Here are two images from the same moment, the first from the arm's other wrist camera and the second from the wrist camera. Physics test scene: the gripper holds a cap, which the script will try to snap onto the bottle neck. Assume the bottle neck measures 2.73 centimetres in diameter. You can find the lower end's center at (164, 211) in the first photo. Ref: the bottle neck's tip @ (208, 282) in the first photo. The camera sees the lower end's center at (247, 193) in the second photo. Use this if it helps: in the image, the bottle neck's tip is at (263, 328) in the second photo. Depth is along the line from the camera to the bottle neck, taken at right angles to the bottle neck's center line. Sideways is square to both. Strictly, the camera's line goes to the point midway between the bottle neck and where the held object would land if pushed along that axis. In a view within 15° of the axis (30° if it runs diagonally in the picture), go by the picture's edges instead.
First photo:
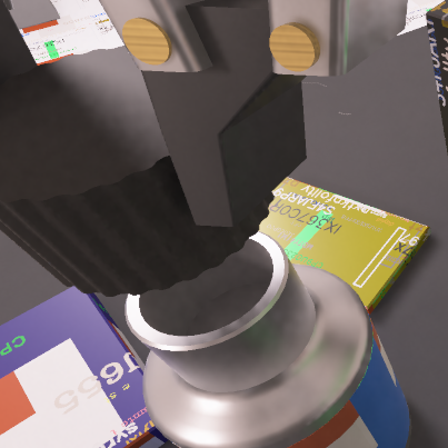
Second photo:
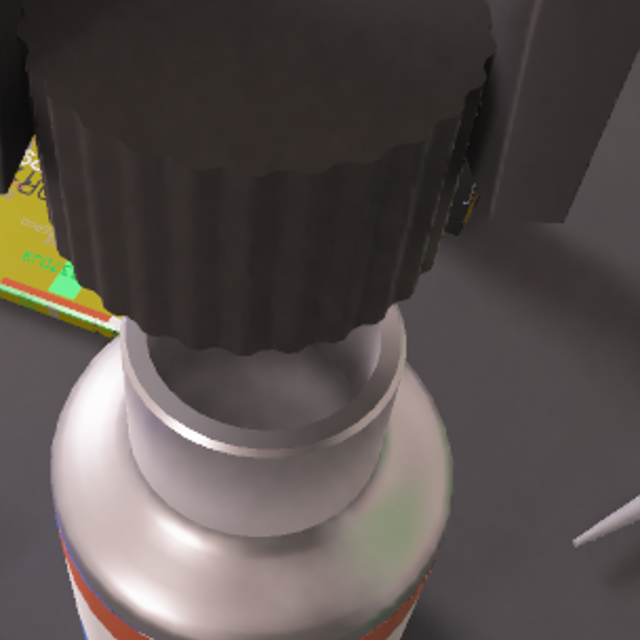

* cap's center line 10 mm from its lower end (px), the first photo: (129, 164)
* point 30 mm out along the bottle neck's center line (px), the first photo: (104, 152)
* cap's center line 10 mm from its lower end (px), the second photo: (251, 105)
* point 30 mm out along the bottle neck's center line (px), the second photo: (285, 82)
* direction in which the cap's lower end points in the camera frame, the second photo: [-0.02, 0.62, 0.78]
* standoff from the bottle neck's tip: 14.1 mm
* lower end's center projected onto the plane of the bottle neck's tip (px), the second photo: (241, 293)
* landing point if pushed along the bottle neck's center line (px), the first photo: (205, 263)

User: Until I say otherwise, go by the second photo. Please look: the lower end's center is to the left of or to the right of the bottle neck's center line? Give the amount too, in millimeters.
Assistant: left, 2.4 mm

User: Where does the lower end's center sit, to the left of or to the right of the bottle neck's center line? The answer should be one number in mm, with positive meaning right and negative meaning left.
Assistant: -2.4

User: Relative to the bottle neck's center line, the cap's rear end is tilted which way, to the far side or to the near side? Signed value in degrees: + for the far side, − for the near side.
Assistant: 0

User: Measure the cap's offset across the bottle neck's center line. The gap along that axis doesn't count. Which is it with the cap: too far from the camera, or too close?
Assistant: Too far from the camera, 4.0 mm.
